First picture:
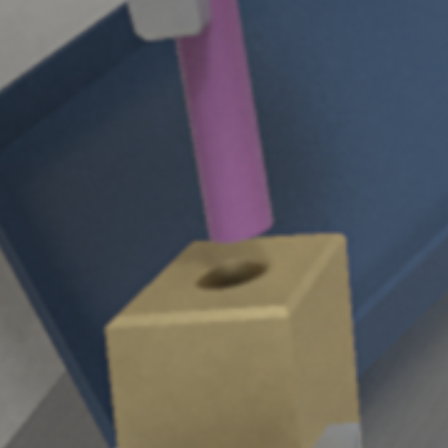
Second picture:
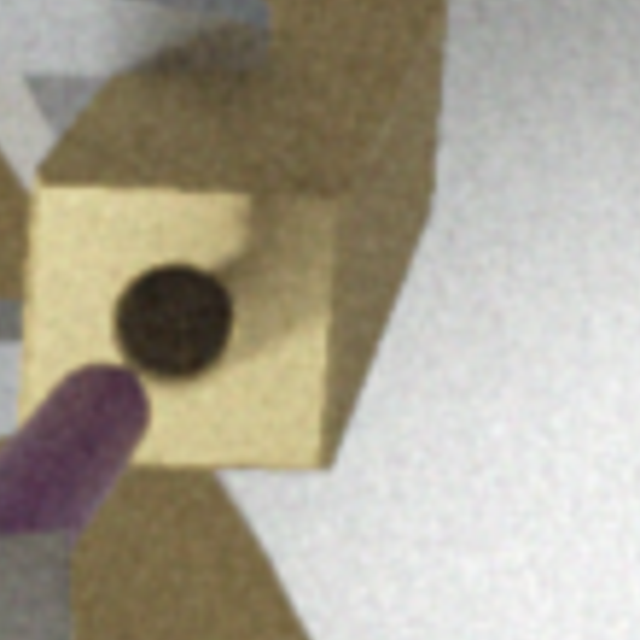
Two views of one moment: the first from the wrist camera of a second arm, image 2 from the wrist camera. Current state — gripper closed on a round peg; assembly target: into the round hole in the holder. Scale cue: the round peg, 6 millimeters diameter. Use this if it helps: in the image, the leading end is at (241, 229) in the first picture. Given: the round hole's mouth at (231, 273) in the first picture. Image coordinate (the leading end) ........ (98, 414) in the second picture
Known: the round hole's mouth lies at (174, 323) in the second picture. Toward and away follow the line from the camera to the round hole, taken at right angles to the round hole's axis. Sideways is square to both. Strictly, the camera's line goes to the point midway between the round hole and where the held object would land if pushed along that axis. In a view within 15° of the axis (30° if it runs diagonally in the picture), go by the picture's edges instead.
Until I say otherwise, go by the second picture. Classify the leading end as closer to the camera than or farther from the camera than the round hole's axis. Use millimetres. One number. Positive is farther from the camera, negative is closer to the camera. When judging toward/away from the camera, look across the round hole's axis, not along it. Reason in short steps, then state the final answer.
The second picture: leading end at (98, 414), round hole at (174, 323)
The first picture: leading end at (241, 229), round hole at (231, 273)
Let g be the gap along the axis, d the offset away from the second picture's camera, and s the offset to the right in the second picture
s ≈ -1.1 mm
In the second picture it looks 5.7 mm out along the axis: 0.47 g + 0.88 d + 0.01 s = 5.7
In the first picture it looks 4.1 mm out along the axis: 0.92 g - 0.3 d + 0.25 s = 4.1
Solving: g = 5.9 mm, d = 3.4 mm
=> 3.4
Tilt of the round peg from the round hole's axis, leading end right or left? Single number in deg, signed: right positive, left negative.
3
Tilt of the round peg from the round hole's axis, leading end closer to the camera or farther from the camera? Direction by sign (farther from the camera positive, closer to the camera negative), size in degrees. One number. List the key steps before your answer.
Leading end at (98, 414)
10 mm back along its center line: (34, 499)
If it were straight, that would be at (39, 511)
The difference has a component of 7.6 px closer to the camera
At about 19.46 px/mm, that's 7.6 / 19.46 = 0.4 mm
Its tail end leans asin(0.4 / 10) = 2° that way, so its leading end points farther from the camera
=> 2
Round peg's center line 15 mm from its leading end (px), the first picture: (218, 90)
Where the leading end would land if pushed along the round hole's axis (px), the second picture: (128, 364)
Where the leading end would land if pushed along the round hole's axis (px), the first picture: (246, 282)
